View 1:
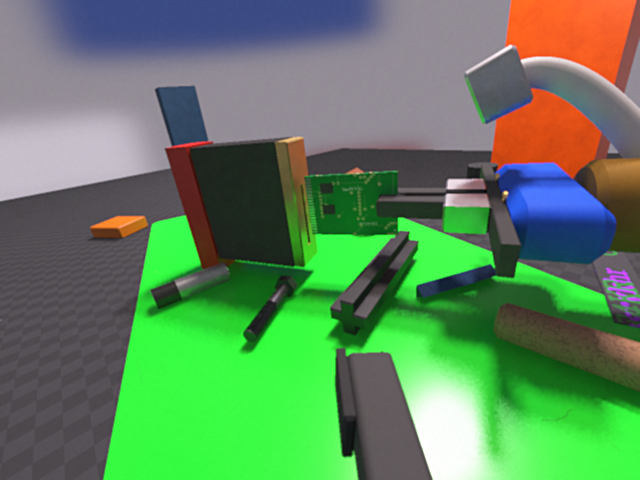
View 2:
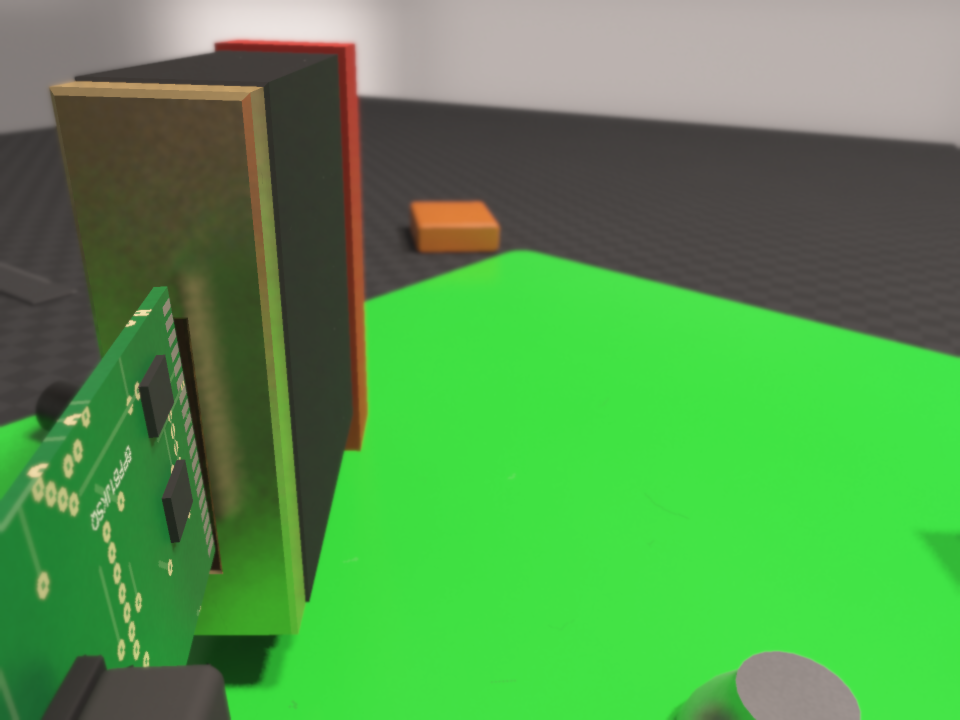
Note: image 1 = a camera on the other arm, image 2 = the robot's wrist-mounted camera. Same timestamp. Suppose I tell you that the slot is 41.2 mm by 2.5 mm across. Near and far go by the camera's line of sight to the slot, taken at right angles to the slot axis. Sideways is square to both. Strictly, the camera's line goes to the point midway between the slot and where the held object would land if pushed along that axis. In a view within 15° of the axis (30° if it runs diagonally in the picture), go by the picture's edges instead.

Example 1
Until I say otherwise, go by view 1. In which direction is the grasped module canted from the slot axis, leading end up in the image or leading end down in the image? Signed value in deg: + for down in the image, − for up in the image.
+2

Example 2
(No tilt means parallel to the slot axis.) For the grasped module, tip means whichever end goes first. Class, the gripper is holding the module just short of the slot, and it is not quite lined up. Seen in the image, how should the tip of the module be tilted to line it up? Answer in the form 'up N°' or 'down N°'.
up 2°

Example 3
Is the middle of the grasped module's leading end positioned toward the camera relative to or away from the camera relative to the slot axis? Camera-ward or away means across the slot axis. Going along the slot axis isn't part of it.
Toward

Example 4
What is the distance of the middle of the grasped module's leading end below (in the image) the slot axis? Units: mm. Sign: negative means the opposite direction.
-5.8

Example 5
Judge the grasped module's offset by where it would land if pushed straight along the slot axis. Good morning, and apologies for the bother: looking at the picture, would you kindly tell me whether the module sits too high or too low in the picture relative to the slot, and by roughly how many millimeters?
Too high, by 5.8 mm

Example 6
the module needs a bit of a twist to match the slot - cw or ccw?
cw

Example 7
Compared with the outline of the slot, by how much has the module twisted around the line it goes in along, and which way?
Anticlockwise, 2°.

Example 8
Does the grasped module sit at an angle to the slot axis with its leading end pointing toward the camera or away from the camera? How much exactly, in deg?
Toward, 6°

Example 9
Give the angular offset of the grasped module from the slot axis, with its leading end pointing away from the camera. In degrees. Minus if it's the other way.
-6
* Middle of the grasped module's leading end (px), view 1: (308, 206)
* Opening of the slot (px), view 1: (305, 215)
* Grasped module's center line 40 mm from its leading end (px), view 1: (369, 205)
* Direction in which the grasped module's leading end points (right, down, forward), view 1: [-0.95, -0.02, 0.31]
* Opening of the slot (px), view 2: (195, 456)
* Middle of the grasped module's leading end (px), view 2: (187, 428)
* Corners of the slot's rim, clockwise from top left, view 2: (165, 319), (185, 320), (220, 572), (203, 572)
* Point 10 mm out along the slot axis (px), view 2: (171, 497)
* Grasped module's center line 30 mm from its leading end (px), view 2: (128, 578)
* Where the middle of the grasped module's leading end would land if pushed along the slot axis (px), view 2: (193, 418)
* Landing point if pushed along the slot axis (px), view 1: (304, 206)
